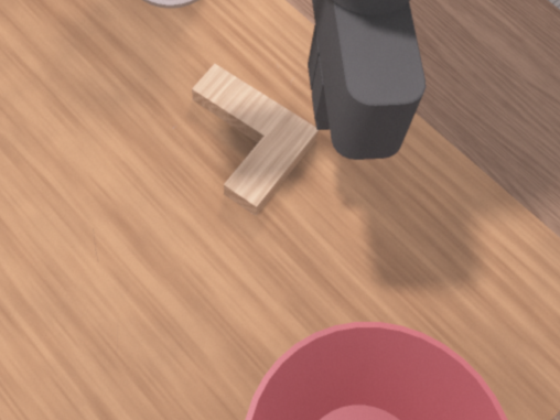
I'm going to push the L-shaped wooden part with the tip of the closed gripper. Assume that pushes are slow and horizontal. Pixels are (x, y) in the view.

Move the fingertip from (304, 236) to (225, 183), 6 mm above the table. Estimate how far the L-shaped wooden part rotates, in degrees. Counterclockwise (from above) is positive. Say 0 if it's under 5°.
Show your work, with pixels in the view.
In the view, it goes mostly left.
The center of mass is at (256, 134).
The push's line passes below the center of mass.
Pushing left, below the center of mass, turns it clockwise.
Answer: -33
